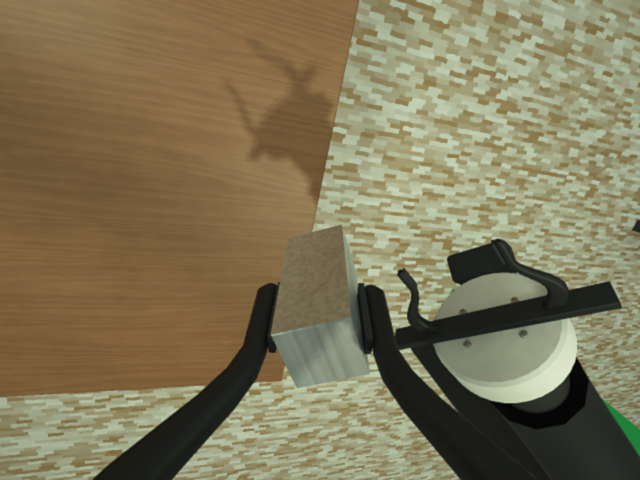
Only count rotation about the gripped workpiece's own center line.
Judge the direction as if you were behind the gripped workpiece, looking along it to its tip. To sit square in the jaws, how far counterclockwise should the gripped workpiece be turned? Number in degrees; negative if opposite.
-17
